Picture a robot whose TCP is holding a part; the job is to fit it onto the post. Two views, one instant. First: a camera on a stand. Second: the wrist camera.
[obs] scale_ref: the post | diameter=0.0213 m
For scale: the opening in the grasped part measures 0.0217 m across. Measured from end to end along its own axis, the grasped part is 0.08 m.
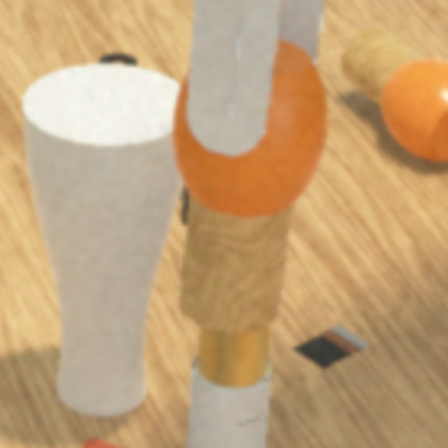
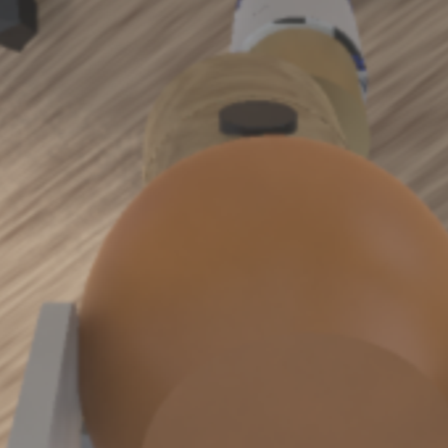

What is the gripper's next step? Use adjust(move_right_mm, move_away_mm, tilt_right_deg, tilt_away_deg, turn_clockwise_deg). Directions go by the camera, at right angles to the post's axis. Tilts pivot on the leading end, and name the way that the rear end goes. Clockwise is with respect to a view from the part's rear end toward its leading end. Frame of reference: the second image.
adjust(9.0, -0.1, -5, -1, 0)
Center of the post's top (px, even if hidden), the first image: x=237, y=296
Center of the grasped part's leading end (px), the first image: x=228, y=307
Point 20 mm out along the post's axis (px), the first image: x=241, y=239
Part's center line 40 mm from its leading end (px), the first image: x=242, y=185
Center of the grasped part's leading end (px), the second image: x=241, y=145
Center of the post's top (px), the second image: x=300, y=141
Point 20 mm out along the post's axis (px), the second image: x=302, y=193
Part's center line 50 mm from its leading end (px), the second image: x=270, y=308
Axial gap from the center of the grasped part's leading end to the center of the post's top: 1.5 mm
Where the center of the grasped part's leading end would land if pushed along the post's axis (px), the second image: x=241, y=141
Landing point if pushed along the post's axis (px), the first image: x=228, y=311
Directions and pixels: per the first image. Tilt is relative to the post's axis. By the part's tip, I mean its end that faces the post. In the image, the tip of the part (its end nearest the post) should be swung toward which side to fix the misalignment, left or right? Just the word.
right
